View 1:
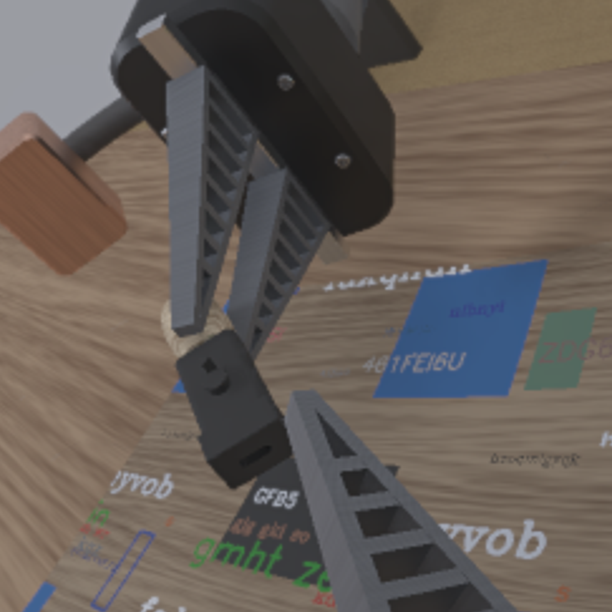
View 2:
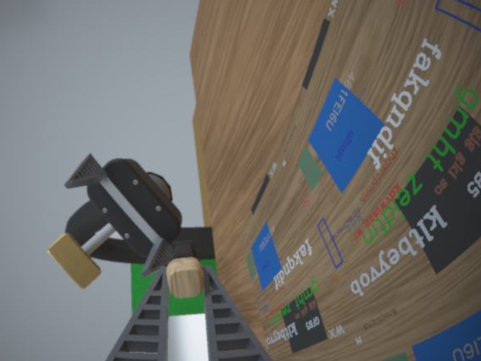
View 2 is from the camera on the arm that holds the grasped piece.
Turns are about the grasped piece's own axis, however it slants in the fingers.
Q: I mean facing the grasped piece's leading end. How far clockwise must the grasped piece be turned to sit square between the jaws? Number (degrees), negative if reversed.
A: -6
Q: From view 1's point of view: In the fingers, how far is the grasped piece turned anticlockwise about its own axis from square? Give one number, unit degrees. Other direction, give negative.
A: -6
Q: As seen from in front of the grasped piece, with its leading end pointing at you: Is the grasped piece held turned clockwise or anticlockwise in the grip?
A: Clockwise
